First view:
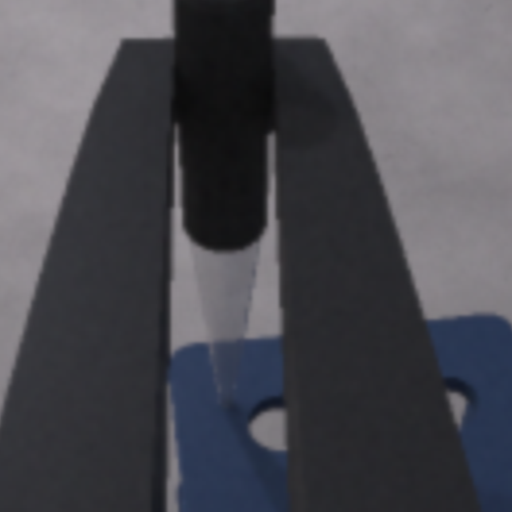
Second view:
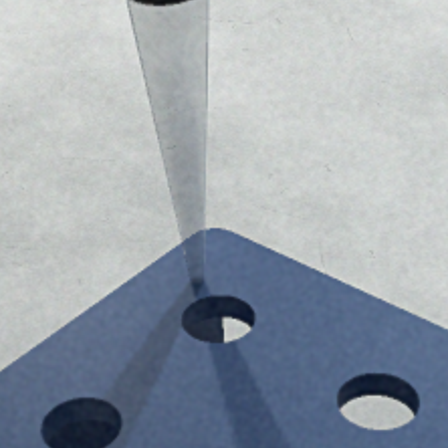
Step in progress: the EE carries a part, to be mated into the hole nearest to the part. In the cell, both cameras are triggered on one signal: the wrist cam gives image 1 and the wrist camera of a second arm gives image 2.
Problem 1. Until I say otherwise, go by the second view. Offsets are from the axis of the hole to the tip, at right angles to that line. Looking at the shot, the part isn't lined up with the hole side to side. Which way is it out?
Left
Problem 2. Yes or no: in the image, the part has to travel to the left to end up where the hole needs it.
No
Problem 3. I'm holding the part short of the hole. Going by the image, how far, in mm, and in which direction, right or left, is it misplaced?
3.1 mm, left
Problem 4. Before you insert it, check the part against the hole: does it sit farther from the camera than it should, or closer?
Farther
